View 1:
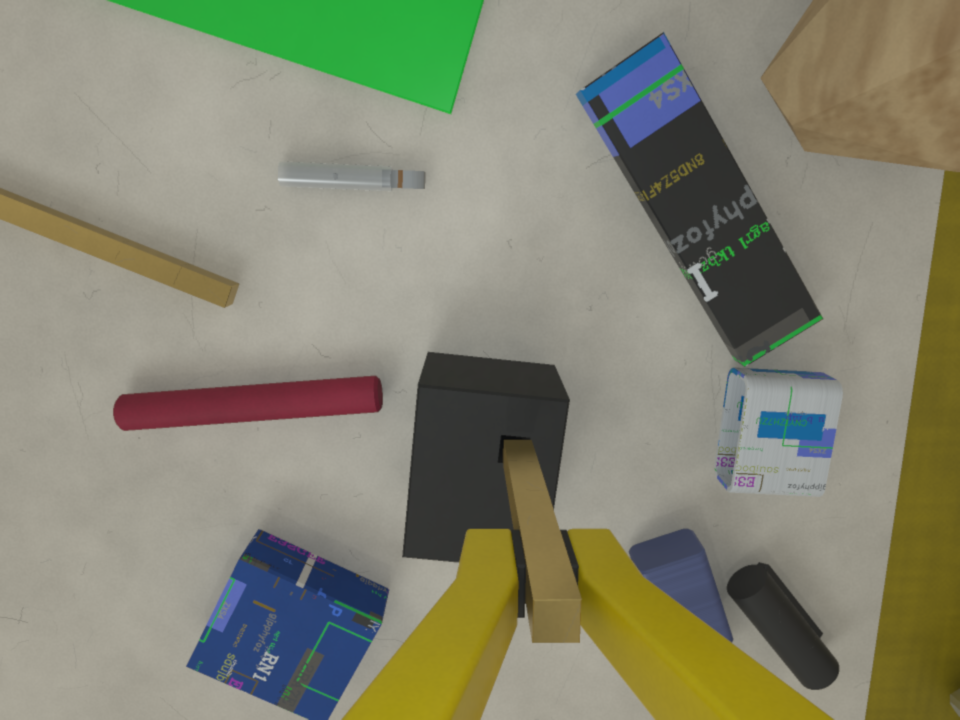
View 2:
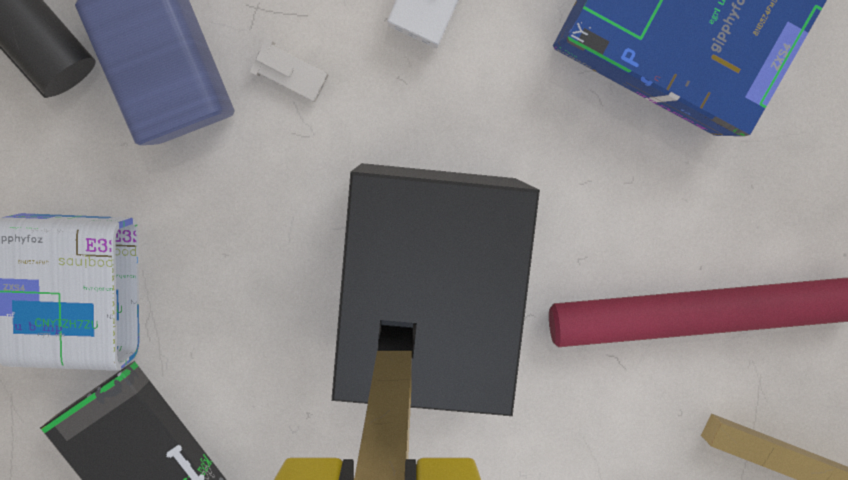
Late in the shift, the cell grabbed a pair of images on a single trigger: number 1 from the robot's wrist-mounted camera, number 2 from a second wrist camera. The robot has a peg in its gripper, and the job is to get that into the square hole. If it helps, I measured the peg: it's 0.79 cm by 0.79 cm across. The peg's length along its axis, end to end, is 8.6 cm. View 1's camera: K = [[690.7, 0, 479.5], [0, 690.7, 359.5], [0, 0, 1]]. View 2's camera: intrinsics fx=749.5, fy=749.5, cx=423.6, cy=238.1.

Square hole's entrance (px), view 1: (514, 450)
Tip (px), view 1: (517, 453)
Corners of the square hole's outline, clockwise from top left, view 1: (500, 434), (530, 437), (527, 465), (497, 462)
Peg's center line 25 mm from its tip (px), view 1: (525, 485)
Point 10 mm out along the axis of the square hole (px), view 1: (515, 462)
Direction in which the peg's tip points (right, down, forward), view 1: [-0.02, -0.19, 0.98]
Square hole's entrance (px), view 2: (396, 339)
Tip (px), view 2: (394, 366)
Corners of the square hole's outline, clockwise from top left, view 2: (380, 319), (416, 323), (413, 358), (376, 355)
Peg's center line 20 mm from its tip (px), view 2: (390, 402)
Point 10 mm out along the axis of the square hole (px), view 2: (396, 351)
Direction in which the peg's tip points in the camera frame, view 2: [0.00, -0.20, 0.98]
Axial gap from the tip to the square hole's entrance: 10.9 mm
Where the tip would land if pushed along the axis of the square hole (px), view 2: (395, 352)
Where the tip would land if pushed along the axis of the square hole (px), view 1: (515, 439)

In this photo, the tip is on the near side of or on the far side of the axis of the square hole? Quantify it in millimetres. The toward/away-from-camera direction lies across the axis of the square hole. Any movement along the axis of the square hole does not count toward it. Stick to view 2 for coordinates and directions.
3.4 mm to the far side

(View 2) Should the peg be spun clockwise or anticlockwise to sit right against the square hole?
clockwise

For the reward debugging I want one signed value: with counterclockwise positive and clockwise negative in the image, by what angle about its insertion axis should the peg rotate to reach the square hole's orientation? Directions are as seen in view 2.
-6°

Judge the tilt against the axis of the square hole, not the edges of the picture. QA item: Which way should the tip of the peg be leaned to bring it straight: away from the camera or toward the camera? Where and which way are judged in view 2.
The tip should be leaned 3° away from the camera.

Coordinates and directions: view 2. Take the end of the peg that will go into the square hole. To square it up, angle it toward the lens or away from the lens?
Away from the lens

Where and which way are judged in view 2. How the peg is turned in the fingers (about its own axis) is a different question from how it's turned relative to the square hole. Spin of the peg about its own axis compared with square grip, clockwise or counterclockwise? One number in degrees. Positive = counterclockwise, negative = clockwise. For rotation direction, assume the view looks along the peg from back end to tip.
0

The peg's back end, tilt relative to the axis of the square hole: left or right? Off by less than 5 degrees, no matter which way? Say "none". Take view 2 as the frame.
none

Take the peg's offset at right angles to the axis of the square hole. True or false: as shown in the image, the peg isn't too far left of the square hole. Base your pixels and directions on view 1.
True

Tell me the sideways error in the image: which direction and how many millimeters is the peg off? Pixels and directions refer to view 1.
Right, 0.9 mm

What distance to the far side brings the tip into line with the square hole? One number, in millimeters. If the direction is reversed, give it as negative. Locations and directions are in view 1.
3.3

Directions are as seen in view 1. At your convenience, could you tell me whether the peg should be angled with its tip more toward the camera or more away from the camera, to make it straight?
Toward

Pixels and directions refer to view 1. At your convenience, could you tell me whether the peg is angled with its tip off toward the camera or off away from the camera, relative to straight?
Away
